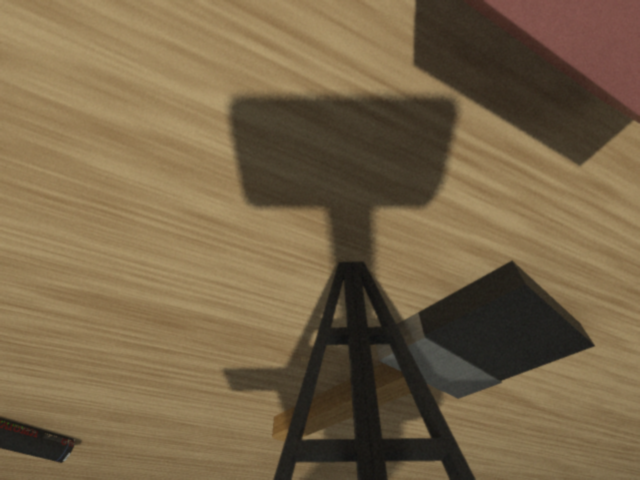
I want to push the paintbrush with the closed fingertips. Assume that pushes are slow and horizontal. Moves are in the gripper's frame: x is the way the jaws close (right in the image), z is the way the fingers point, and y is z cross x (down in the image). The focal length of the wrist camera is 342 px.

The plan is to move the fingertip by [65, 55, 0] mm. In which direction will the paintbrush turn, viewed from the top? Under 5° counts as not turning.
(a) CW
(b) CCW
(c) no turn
a

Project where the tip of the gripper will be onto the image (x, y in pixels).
[483, 342]

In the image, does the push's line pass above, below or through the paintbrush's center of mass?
Above it

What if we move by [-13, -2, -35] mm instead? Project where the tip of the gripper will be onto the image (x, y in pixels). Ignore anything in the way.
[315, 348]

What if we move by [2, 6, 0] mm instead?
[356, 275]

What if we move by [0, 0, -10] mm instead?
[353, 287]
